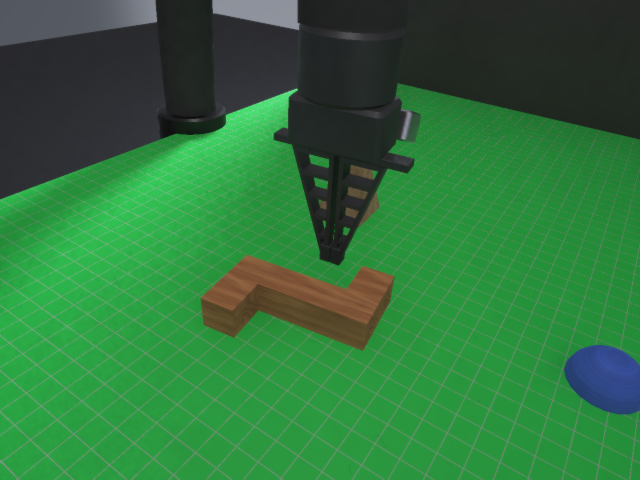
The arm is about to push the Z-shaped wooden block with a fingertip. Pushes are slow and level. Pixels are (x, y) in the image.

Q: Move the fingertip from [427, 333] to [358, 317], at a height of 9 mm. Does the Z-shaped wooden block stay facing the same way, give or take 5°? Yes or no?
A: Yes
